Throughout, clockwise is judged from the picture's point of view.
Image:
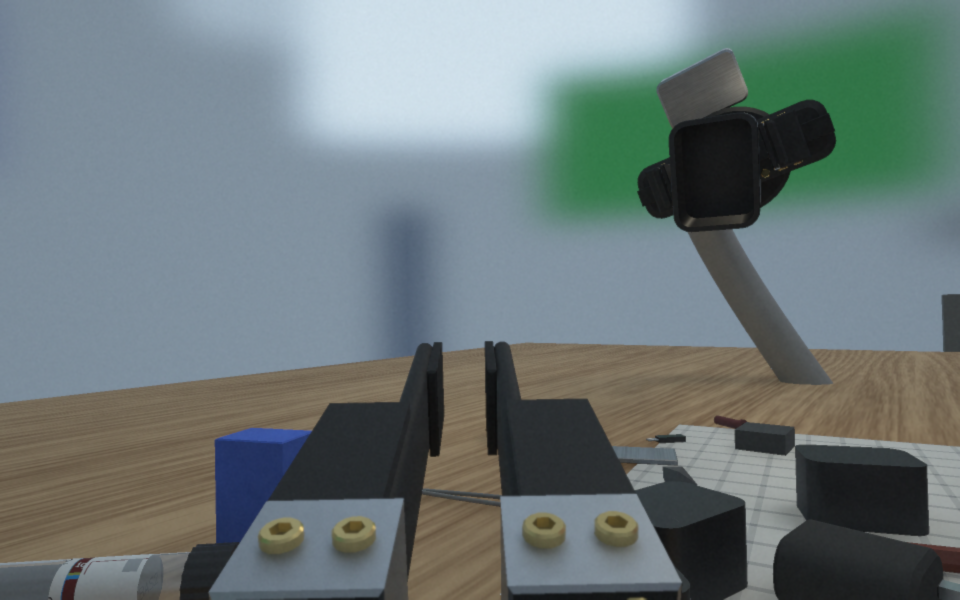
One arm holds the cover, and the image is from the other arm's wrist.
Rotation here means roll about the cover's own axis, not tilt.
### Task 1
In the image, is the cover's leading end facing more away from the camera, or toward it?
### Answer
toward

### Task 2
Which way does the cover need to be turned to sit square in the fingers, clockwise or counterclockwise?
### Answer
counterclockwise

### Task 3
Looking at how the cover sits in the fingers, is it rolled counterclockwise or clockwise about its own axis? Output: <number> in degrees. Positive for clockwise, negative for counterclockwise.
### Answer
16
